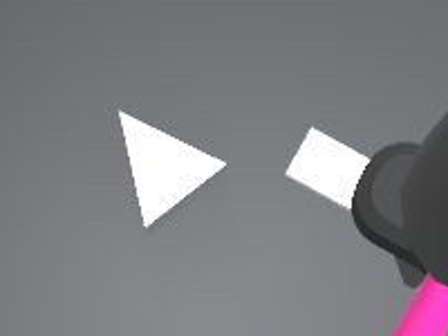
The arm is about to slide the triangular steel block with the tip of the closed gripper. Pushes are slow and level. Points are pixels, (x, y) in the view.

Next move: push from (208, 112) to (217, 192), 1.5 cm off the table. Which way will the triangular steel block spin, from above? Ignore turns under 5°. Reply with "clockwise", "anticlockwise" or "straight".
clockwise
